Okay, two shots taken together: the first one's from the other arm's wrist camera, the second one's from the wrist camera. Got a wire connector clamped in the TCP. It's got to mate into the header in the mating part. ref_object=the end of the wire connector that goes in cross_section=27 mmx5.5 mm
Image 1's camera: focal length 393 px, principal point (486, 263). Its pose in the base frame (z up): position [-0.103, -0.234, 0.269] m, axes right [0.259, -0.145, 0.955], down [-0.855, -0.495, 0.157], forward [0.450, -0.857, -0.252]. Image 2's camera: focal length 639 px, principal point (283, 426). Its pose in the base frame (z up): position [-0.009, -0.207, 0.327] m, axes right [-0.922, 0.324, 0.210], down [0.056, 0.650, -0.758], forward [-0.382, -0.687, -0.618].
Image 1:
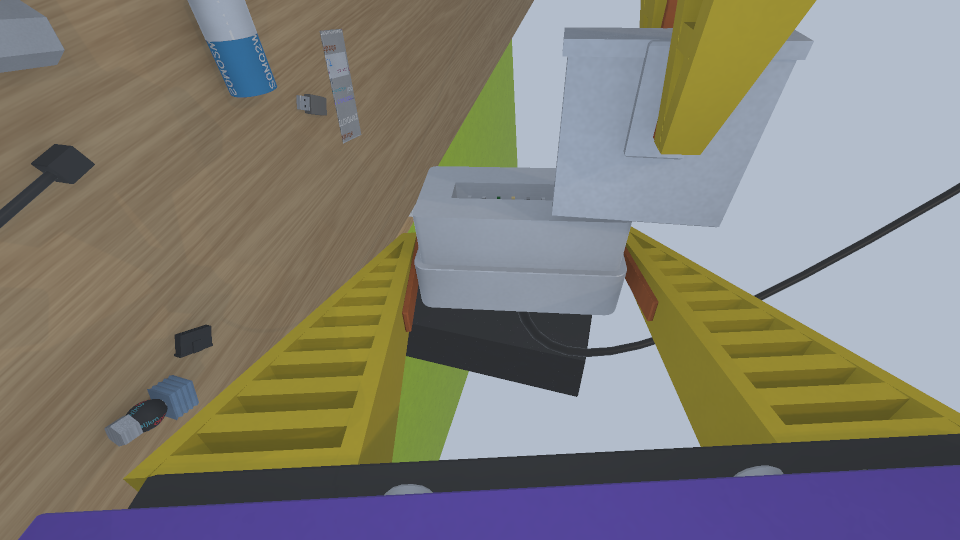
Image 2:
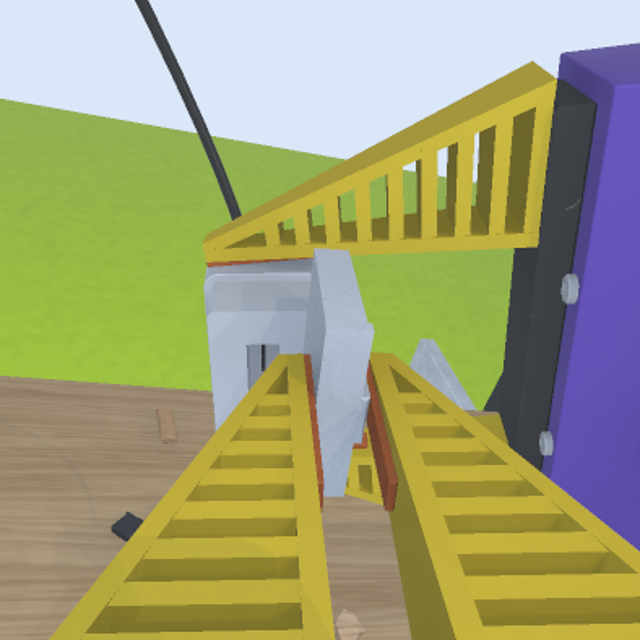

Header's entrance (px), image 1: (520, 191)
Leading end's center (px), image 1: (631, 213)
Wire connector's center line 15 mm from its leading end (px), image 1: (653, 129)
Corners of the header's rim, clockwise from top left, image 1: (455, 182), (588, 185), (592, 201), (451, 198)
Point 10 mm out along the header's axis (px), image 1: (522, 144)
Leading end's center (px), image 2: (321, 324)
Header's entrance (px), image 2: (264, 406)
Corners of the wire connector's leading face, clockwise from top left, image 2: (314, 247), (348, 249), (328, 389), (298, 388)
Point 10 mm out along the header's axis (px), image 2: (264, 438)
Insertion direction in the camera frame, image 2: [-0.02, -0.61, 0.79]
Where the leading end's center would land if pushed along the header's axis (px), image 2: (320, 316)
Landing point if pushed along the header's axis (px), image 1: (627, 224)
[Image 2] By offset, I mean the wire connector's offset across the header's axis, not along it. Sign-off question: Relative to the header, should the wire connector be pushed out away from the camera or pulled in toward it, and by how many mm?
Out away from the camera, 19 mm
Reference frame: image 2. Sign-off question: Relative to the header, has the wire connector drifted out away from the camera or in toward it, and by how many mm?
In toward the camera, 19 mm
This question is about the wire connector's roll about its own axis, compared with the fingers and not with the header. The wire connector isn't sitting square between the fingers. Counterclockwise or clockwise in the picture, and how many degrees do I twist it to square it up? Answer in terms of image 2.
Counterclockwise, 4°
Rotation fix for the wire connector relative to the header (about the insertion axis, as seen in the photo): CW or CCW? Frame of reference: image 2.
CCW
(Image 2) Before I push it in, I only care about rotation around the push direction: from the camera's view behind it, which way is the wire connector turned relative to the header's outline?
Clockwise
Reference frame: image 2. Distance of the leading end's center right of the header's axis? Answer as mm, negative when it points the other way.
+11
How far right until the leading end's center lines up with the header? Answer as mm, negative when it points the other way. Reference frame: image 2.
-11
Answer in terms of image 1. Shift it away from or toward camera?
Away
